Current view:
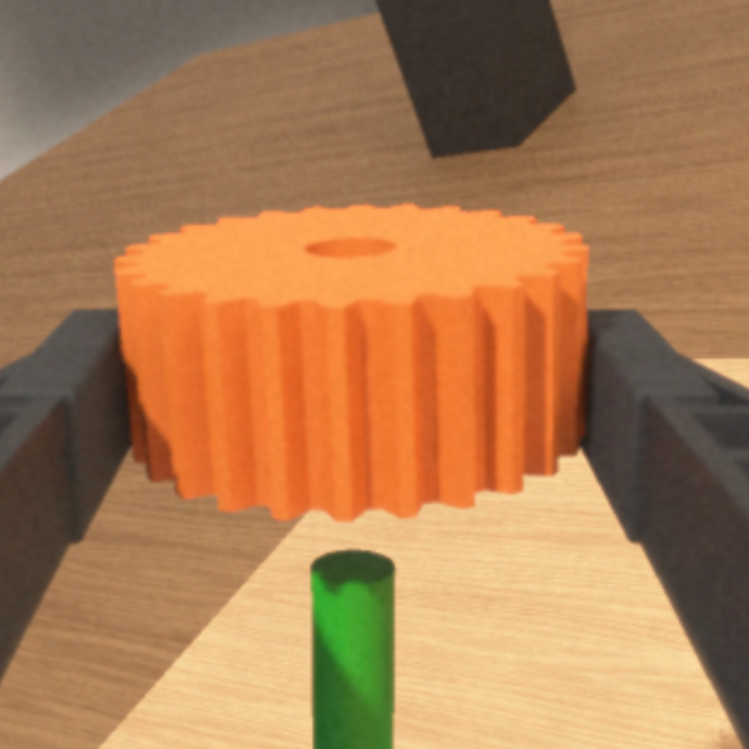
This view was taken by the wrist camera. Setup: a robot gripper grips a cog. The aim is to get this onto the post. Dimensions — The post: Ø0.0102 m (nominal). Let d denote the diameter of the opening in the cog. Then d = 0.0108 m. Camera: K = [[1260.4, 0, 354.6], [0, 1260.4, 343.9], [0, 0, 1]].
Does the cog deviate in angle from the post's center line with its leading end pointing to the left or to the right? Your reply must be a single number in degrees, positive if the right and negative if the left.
+2
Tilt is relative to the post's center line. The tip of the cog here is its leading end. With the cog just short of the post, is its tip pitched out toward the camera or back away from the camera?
Back away from the camera
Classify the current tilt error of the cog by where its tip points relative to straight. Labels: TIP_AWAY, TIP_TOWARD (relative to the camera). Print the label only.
TIP_AWAY
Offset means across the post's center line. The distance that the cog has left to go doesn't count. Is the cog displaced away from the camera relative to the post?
Yes
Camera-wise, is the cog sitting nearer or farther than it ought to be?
farther
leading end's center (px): (357, 428)
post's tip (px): (353, 566)
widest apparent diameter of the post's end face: 85 px
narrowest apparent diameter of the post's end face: 36 px
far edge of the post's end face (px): (353, 549)
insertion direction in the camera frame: [0.00, 0.97, 0.25]
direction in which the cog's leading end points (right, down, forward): [0.04, 0.96, 0.28]
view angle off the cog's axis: 70°
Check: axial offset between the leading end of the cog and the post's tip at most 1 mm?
no
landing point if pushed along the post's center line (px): (357, 550)
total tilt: 3°
